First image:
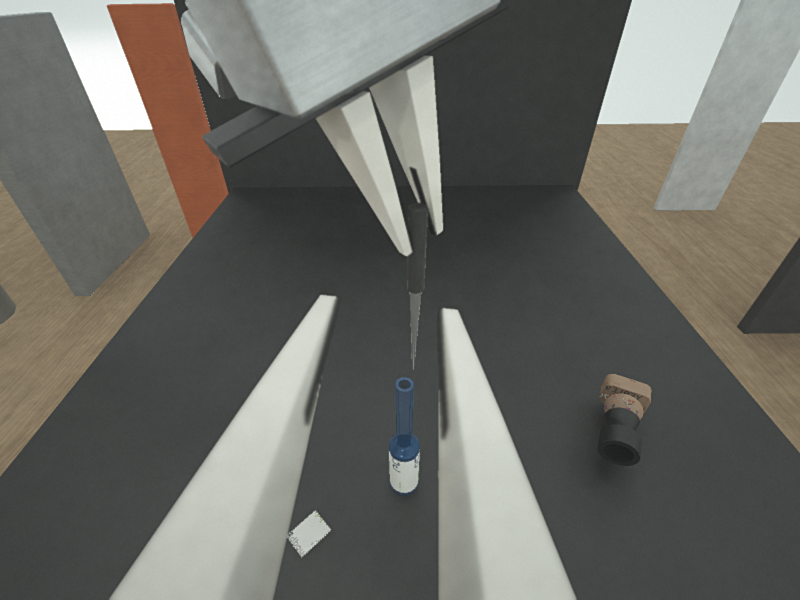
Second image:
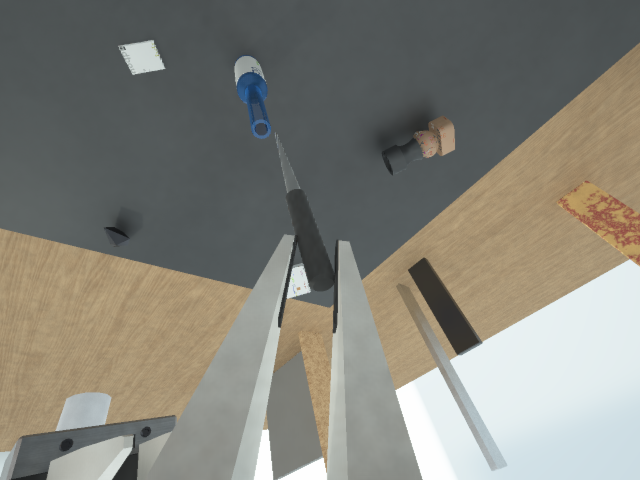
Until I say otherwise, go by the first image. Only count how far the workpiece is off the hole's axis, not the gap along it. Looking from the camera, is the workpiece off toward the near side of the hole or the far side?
Far side
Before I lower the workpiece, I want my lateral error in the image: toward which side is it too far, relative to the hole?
The right.
